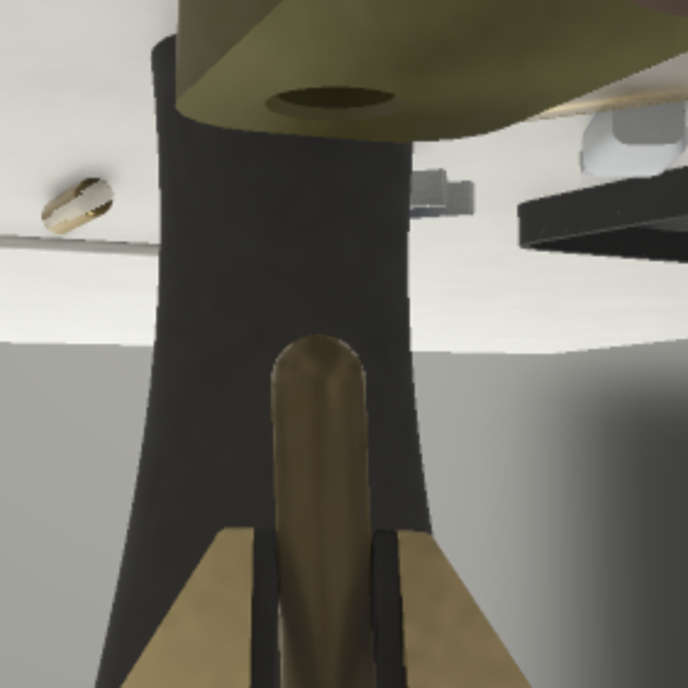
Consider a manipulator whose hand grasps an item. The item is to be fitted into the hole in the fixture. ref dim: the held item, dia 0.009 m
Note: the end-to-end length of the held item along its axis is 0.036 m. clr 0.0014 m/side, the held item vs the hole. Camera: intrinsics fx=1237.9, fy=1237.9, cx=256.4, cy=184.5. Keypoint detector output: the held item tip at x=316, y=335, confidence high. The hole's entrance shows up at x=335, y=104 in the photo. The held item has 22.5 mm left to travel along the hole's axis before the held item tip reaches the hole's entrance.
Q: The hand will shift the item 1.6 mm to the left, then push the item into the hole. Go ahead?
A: Not yet. That move goes the wrong way. Tilt the item's tail end 2° to the left and 10° toward the viewer, pivoting on its tip. Shift the item 1.6 mm to the right. Then slide it straight in.
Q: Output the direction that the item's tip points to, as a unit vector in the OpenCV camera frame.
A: [-0.03, -1.00, 0.00]
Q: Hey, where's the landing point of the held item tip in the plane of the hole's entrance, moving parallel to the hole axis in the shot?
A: x=318, y=106
